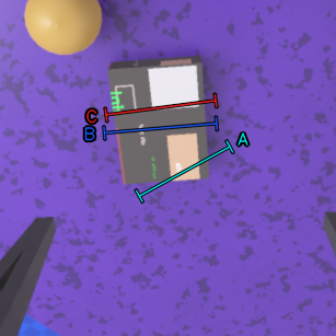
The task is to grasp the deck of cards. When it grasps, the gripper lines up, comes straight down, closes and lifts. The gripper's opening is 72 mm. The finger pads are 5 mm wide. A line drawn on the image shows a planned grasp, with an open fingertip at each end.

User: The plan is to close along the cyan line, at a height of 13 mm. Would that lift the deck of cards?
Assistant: No.
